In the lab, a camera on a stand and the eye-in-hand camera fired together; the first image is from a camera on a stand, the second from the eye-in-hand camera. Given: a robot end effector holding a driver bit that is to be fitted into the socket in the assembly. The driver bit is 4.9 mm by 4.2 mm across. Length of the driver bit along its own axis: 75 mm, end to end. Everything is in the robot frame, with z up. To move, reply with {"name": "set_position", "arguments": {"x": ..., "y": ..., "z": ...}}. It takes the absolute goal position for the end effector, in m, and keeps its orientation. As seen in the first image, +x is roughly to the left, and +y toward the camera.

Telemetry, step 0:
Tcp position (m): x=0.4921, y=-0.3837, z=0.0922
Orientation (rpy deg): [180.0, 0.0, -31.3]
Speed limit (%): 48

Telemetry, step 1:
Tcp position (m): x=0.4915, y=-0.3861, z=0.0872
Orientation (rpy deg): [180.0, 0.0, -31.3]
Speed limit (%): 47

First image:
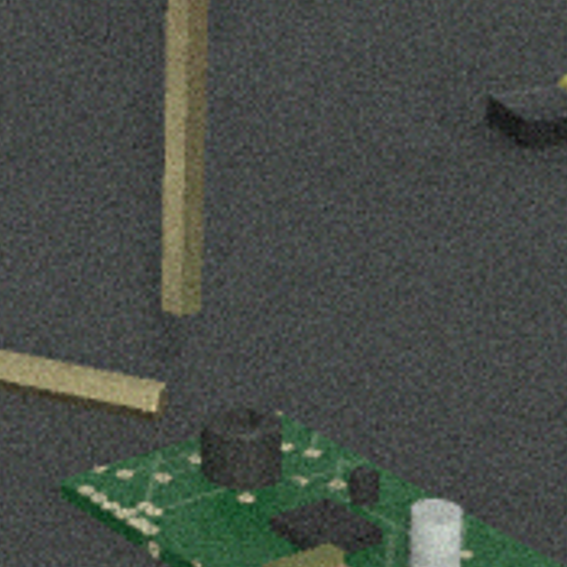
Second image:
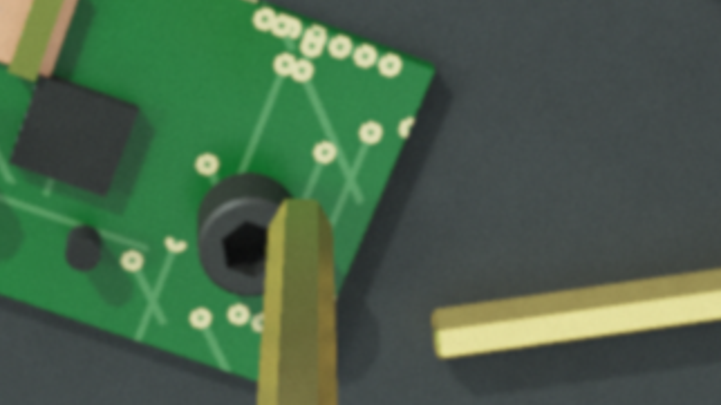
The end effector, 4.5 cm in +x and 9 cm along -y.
{"name": "set_position", "arguments": {"x": 0.5365, "y": -0.4761, "z": 0.0872}}

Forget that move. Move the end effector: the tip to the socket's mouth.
{"name": "set_position", "arguments": {"x": 0.4844, "y": -0.3913, "z": 0.0714}}

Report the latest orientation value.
[180.0, 0.0, -31.3]
